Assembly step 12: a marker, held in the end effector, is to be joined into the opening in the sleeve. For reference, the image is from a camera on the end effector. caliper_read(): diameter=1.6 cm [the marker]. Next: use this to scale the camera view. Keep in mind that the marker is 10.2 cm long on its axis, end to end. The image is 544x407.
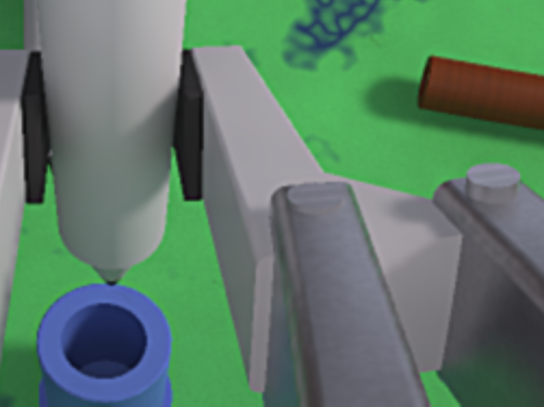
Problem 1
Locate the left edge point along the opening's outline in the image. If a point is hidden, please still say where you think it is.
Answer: [60, 340]

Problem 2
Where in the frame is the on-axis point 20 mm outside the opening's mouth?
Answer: [103, 302]

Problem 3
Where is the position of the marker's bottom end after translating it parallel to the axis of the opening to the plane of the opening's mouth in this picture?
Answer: [111, 333]

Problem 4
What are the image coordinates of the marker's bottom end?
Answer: [111, 282]

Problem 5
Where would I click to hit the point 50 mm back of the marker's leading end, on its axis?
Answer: [111, 125]

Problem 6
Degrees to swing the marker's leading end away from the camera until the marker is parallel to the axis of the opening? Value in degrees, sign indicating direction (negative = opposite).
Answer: 0

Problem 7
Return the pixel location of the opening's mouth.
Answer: [104, 340]

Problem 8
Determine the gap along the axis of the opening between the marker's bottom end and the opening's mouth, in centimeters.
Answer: 2.6 cm

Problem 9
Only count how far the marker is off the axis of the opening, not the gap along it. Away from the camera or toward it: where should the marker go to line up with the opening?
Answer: Toward it

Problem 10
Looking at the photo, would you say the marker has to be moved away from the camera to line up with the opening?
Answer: No

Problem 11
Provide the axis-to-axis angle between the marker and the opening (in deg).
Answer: 0°
